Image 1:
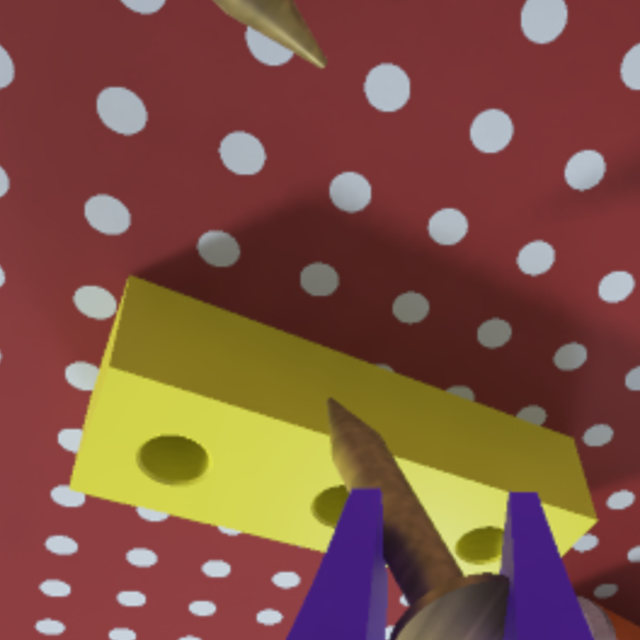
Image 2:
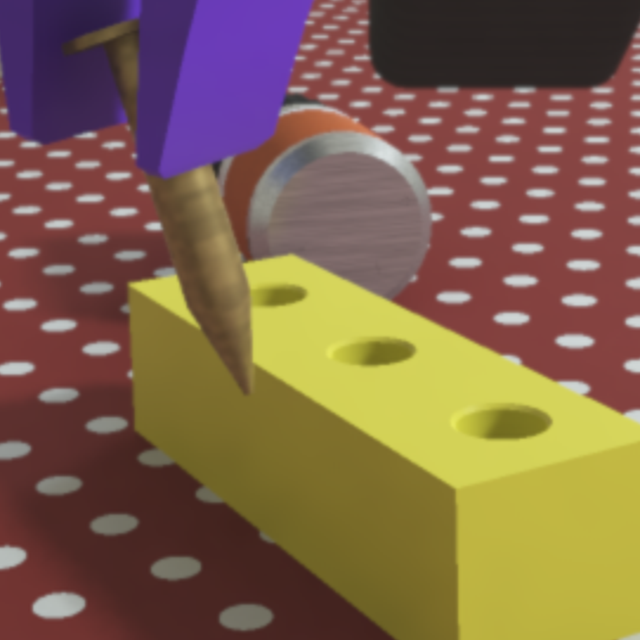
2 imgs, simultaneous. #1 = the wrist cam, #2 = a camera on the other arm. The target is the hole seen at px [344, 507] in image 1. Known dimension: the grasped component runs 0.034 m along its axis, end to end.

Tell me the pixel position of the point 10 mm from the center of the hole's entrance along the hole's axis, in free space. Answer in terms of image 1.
(347, 567)

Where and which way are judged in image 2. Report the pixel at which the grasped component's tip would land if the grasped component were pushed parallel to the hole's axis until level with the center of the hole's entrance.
(250, 419)

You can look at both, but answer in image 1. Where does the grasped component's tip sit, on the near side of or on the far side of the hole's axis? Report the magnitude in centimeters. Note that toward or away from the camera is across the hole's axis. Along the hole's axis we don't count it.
2.05 cm to the near side

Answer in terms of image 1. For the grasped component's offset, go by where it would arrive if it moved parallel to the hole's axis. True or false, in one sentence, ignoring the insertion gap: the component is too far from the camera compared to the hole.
False, it is not too far from the camera.

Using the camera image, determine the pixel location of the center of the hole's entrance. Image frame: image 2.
(371, 350)

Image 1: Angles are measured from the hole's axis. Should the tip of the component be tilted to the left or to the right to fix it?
The tip should be tilted to the right.

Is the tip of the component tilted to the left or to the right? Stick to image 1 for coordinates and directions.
The tip is tilted to the left.

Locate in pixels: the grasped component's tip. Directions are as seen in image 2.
(249, 393)

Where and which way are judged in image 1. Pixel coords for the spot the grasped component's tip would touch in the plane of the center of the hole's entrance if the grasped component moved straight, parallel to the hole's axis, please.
(329, 387)

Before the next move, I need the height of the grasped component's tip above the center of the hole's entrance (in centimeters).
0.23

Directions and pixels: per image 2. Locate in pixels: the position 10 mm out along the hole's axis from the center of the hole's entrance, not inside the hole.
(368, 250)

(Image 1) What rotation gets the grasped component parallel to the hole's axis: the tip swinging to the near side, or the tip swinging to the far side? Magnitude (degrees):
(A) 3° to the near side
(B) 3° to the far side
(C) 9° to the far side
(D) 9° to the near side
A

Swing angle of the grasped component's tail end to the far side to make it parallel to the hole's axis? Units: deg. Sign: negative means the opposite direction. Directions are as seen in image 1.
3

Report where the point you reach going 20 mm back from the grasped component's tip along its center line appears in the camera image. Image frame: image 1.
(399, 524)

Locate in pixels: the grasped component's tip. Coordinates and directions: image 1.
(330, 401)

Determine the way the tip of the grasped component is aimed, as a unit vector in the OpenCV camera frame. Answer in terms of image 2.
[0.31, 0.95, -0.01]

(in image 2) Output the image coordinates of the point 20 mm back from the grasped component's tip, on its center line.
(179, 173)

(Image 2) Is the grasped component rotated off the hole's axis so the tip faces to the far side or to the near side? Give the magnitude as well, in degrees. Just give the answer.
9° to the near side

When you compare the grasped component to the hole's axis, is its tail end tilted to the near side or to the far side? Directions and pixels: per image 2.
far side
